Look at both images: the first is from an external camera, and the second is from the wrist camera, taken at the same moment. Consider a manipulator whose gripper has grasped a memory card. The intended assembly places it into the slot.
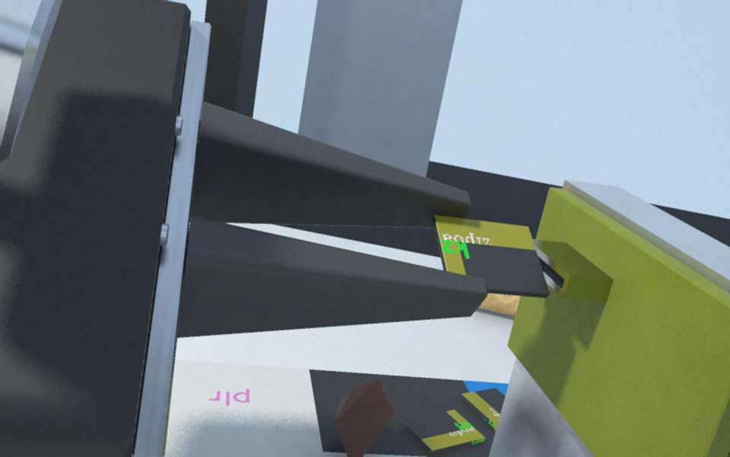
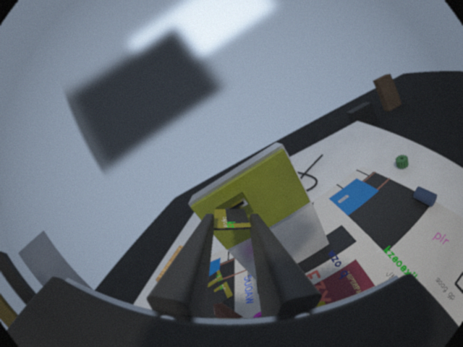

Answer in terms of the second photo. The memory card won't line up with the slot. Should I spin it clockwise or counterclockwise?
Spin it 33.2° counterclockwise.
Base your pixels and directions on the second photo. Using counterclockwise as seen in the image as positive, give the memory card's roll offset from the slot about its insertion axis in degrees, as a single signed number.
-33.2
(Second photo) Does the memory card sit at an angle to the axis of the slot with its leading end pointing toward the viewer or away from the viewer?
Away
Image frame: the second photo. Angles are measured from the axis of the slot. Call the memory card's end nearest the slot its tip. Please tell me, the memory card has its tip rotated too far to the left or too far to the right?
Too far to the left.
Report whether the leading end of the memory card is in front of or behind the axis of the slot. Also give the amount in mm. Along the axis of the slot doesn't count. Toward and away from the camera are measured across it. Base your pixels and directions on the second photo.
In front, 0.6 mm
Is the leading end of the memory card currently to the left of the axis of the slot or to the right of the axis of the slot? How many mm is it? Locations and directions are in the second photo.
Left, 1.3 mm
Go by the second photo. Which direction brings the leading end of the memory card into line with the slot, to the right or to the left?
Right
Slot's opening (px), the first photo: (544, 266)
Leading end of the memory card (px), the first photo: (537, 261)
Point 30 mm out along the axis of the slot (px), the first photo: (449, 257)
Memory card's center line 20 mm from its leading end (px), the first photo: (478, 255)
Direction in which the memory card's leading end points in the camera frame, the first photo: [0.93, 0.10, 0.35]
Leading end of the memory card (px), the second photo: (229, 210)
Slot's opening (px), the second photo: (231, 209)
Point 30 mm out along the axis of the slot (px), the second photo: (231, 229)
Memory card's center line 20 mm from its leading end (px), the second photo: (231, 220)
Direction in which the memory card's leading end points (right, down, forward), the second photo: [-0.08, -0.17, 0.98]
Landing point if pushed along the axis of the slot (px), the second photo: (229, 209)
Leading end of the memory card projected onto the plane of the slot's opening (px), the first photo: (543, 262)
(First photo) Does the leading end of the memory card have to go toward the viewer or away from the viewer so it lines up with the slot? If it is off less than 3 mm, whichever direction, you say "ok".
ok
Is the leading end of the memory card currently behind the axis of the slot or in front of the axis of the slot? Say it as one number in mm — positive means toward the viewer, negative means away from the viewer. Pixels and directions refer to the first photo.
-0.4
